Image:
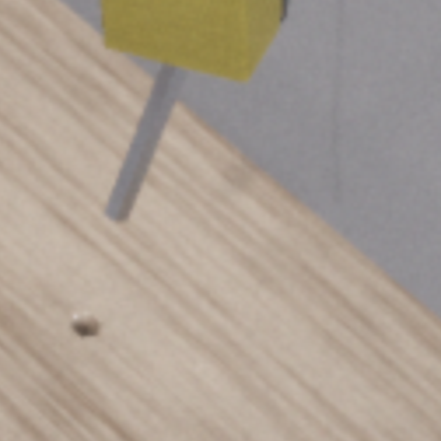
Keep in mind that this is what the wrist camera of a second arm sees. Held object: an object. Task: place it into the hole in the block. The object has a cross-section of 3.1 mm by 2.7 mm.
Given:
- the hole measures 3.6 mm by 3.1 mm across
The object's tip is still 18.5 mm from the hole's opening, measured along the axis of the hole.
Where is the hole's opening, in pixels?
[86, 324]
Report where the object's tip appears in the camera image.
[116, 214]
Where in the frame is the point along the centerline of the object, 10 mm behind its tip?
[145, 140]
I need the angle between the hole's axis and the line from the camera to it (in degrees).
40.1
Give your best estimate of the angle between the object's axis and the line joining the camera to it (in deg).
53.6
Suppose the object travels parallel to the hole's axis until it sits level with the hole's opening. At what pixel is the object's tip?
[85, 323]
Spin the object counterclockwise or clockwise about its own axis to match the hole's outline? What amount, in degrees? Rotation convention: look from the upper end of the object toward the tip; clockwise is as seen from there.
Can't tell exactly from this view: probably between 16.0° clockwise and 23.0° counterclockwise. I'd look again from closer, or from another side.
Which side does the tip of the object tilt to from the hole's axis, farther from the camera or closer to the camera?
closer
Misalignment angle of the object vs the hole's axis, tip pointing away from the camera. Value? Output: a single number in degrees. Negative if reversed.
-10.9
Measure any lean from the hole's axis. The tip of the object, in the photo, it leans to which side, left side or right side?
left
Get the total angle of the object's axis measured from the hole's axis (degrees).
11.9
